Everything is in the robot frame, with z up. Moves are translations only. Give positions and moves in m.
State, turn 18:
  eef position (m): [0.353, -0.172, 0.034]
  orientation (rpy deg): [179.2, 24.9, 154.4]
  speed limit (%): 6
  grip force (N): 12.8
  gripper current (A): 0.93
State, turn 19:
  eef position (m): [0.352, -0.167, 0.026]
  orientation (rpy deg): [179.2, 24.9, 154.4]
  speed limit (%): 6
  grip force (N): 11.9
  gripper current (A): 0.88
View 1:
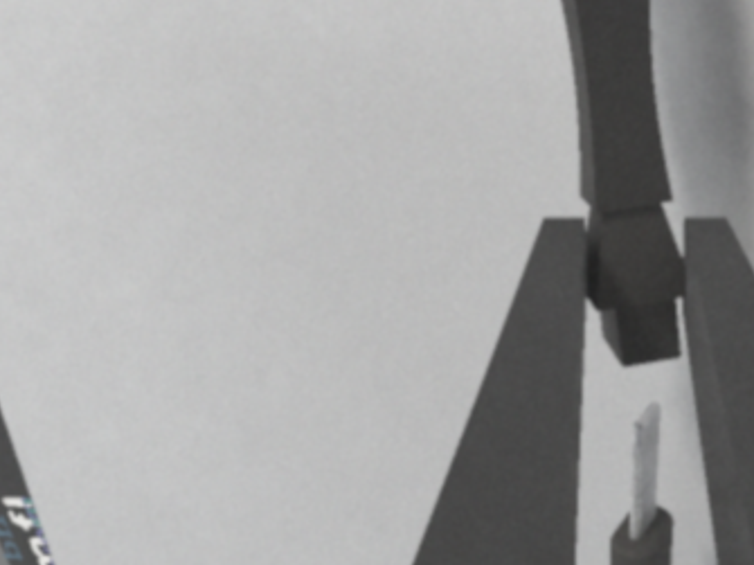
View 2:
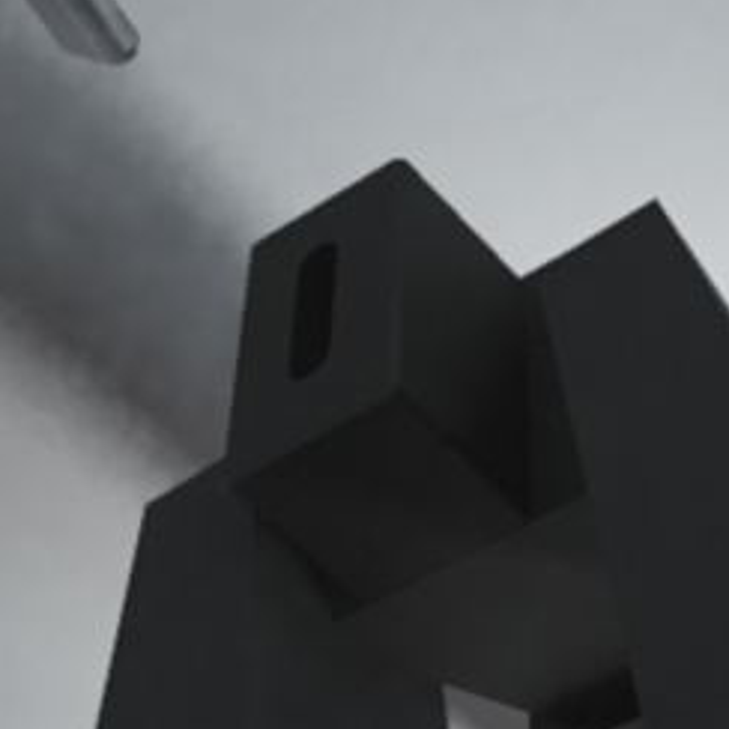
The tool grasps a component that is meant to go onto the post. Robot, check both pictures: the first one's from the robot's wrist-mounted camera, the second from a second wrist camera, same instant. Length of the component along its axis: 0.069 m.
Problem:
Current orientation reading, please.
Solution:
[179.2, 24.9, 154.4]
